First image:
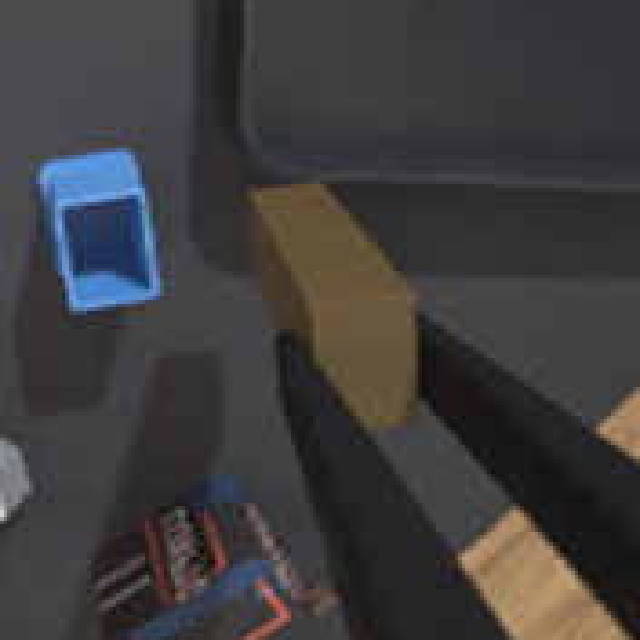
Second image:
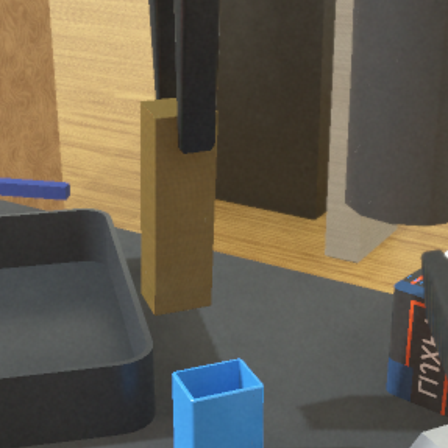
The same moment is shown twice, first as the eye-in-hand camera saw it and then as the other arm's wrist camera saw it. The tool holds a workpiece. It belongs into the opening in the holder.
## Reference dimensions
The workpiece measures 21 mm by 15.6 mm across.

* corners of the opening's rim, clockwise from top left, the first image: [59, 207], [139, 194], [154, 293], [75, 306]
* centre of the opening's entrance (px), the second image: [217, 378]
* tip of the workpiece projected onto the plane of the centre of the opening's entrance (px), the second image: [176, 328]
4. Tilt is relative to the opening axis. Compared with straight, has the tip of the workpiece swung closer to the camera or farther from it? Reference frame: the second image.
farther
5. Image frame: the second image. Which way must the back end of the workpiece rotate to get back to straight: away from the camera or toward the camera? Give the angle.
Away from the camera, 5°
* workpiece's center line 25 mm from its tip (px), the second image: [176, 238]
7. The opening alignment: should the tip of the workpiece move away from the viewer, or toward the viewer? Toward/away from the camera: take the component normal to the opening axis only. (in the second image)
toward
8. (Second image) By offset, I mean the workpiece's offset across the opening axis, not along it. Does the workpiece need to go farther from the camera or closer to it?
Closer to the camera, by 35.5 mm.
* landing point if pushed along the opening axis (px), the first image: [275, 220]
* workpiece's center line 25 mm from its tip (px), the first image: [309, 268]
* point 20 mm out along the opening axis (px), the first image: [116, 277]
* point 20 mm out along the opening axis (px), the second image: [217, 325]
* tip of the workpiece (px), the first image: [288, 233]
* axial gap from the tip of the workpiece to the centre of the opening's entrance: 11.7 mm
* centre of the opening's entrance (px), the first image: [107, 251]
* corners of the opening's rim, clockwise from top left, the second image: [175, 372], [239, 359], [260, 384], [194, 399]
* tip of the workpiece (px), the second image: [175, 299]
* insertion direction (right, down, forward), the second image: [0.00, 0.90, 0.43]
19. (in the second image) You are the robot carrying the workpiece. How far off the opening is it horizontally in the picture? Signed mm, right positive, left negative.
-13.8 mm
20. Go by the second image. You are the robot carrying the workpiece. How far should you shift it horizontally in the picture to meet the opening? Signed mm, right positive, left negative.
+13.8 mm
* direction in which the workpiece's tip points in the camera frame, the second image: [-0.03, 0.86, 0.51]
